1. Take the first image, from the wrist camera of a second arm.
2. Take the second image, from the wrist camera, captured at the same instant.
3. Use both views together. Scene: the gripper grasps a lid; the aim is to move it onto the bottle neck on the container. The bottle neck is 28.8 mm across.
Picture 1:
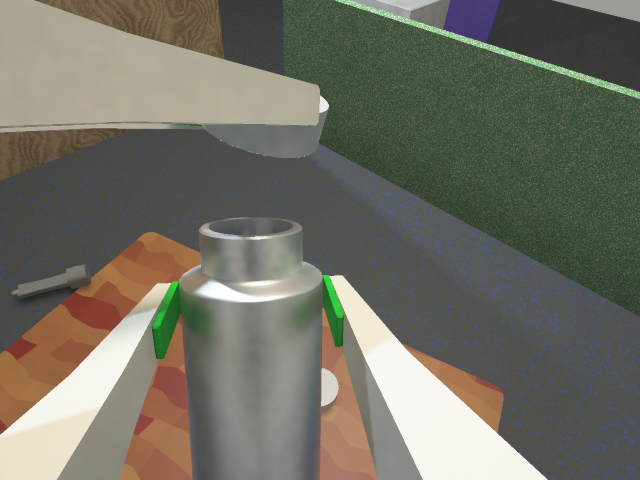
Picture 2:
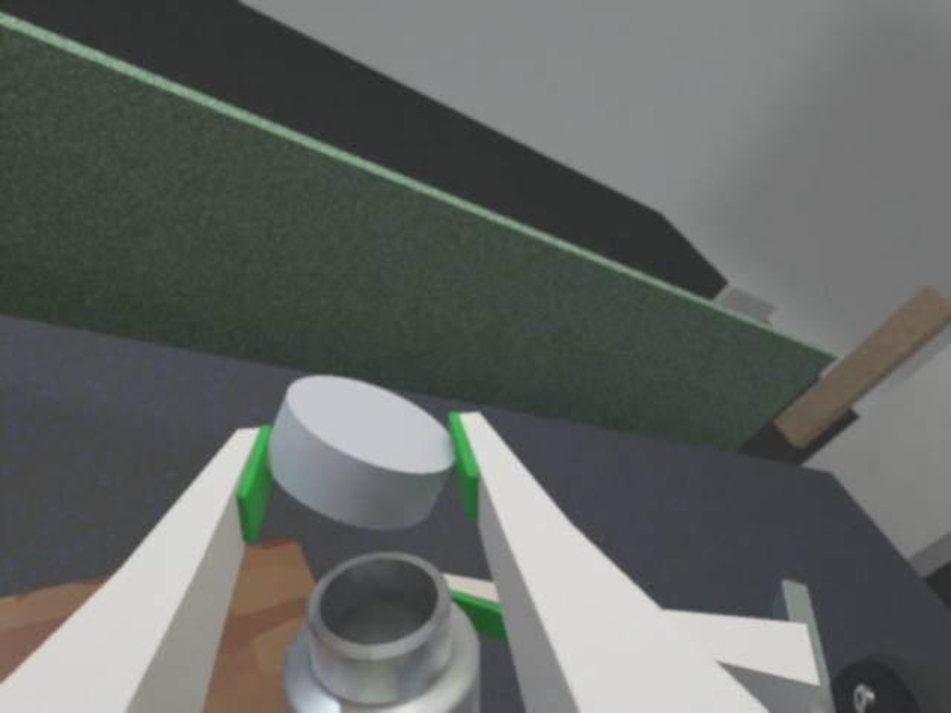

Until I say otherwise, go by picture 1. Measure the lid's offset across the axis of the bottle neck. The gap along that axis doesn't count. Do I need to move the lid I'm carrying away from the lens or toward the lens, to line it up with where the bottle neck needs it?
I need to move it toward the lens.
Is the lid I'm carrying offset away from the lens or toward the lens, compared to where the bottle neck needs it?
It's offset away from the lens.
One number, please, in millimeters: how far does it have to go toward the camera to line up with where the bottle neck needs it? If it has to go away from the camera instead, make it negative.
+5.9 mm
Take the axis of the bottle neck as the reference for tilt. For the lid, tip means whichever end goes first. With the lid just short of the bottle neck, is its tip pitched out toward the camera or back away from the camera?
Back away from the camera
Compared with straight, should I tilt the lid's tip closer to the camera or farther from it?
Closer to the camera.
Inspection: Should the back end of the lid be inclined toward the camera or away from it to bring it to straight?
The back end should be inclined 22° away from the camera.
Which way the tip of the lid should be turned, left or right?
It should be turned to the right.
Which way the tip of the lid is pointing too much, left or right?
It points too much to the left.
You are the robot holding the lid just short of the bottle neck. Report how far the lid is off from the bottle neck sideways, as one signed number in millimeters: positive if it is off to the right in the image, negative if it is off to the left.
+3.0 mm
